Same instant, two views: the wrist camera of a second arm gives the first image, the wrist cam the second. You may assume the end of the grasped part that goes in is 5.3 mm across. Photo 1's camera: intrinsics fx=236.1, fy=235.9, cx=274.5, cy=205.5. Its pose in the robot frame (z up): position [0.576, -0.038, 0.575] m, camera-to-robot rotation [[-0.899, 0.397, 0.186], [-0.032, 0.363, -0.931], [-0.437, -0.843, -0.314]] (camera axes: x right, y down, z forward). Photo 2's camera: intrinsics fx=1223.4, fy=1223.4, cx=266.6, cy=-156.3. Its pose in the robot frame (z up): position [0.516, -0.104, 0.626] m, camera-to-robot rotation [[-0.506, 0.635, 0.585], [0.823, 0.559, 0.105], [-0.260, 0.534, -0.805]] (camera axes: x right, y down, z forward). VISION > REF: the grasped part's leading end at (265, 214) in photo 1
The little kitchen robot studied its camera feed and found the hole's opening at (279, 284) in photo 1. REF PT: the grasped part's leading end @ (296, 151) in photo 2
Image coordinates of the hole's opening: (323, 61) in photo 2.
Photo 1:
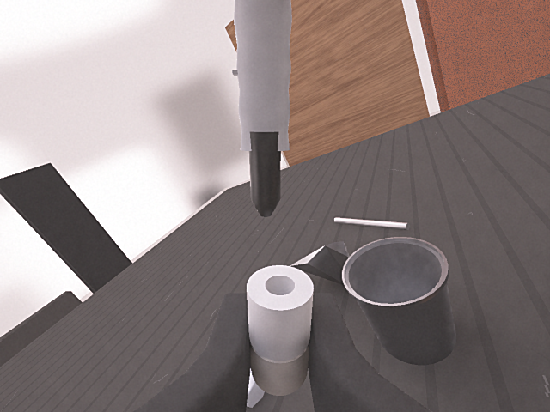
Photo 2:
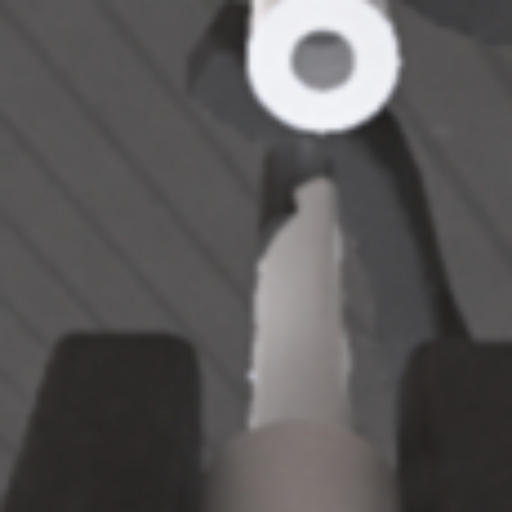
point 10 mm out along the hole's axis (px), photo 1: (280, 241)
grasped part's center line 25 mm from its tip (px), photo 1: (263, 58)
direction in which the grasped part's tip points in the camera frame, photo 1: [0.00, 0.93, 0.36]
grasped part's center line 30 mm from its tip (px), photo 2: (298, 395)
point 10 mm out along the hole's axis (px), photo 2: (326, 106)
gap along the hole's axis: 15.0 mm
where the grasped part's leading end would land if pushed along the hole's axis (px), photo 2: (296, 77)
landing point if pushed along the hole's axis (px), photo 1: (266, 281)

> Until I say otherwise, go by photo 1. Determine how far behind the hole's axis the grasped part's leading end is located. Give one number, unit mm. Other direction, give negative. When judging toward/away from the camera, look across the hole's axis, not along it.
1.2

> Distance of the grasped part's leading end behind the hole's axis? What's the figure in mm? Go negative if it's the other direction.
1.2

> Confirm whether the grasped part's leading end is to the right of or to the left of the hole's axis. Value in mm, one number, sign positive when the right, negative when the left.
-2.7

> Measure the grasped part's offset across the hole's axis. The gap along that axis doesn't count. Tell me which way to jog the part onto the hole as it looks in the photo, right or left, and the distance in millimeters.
Right, 2.7 millimeters

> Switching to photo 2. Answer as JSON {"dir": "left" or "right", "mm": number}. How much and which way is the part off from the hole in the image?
{"dir": "left", "mm": 2.5}

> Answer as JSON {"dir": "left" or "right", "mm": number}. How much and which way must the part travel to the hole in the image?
{"dir": "right", "mm": 2.5}
